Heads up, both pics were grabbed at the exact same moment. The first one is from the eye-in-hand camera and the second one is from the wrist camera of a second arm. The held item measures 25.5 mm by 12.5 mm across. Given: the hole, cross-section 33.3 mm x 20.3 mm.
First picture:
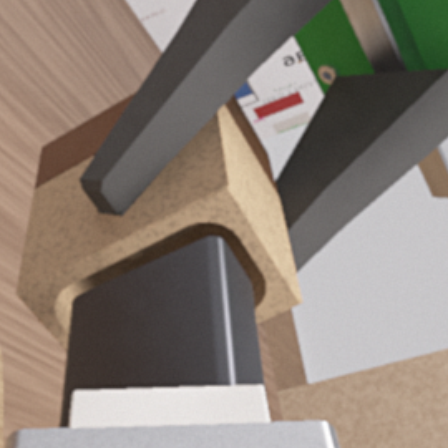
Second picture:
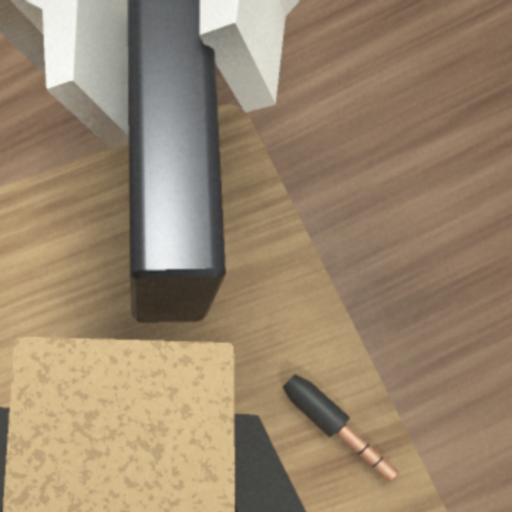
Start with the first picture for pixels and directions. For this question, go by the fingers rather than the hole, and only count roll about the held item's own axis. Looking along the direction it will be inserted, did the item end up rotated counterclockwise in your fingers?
Yes
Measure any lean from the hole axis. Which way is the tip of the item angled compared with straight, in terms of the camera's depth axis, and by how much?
Toward the camera, 3°
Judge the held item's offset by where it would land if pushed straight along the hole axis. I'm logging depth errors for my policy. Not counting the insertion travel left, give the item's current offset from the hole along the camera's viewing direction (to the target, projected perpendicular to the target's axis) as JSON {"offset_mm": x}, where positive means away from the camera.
{"offset_mm": -8}
